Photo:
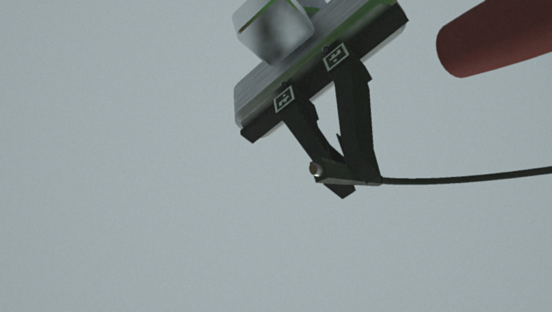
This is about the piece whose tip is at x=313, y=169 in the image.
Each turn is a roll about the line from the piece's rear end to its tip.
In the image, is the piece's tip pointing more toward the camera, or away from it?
toward
